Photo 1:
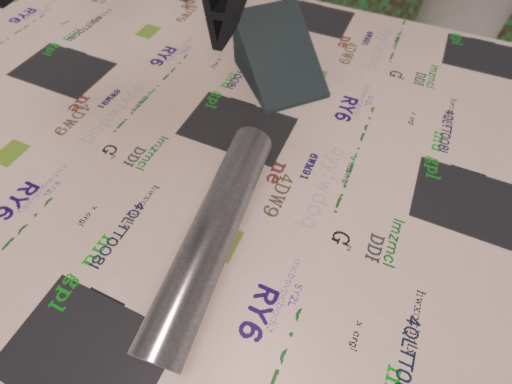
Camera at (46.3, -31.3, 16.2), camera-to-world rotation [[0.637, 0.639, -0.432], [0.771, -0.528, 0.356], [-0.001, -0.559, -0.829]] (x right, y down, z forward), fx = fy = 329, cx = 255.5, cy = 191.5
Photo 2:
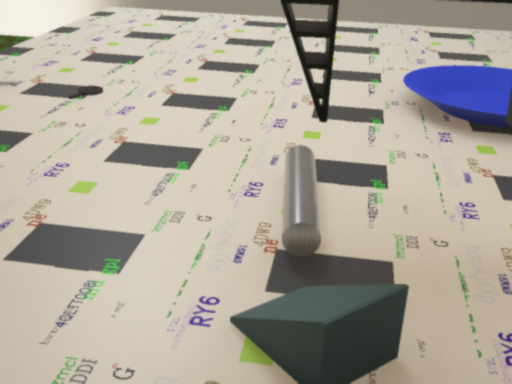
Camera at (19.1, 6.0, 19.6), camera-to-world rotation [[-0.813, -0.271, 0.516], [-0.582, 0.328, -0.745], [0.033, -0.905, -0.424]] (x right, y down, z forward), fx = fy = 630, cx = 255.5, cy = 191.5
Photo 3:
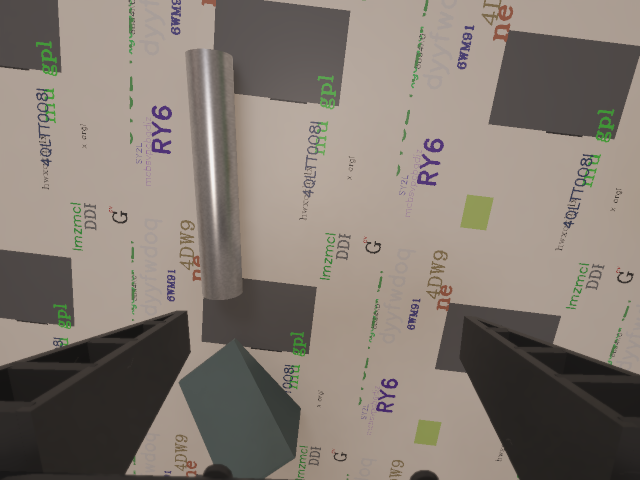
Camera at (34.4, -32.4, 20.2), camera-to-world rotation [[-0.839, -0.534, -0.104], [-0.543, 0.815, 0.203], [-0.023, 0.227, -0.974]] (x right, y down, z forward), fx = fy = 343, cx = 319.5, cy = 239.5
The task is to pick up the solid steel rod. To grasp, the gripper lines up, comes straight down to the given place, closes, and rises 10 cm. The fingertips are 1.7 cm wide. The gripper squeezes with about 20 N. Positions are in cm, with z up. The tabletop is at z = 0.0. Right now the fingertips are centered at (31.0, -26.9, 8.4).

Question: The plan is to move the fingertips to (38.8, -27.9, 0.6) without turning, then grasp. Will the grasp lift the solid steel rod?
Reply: Yes.
